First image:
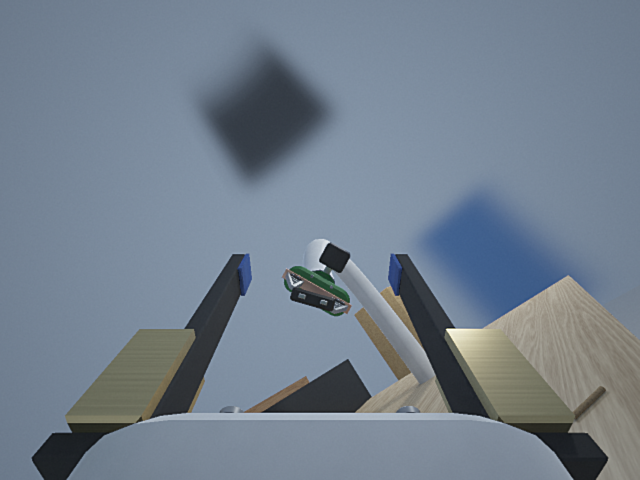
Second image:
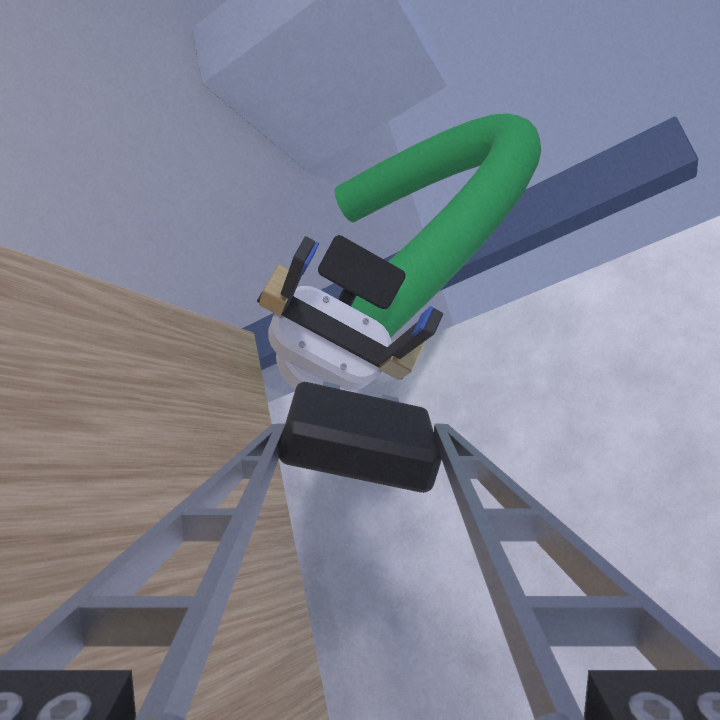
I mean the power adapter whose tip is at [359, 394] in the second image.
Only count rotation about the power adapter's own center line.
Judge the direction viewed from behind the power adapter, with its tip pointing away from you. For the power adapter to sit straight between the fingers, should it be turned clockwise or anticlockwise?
anticlockwise
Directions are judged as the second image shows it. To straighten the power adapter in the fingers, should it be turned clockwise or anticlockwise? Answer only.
anticlockwise
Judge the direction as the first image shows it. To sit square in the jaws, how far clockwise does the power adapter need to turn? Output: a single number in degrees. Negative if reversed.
13.3
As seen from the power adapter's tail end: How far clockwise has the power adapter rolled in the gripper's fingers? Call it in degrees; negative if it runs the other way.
13.3
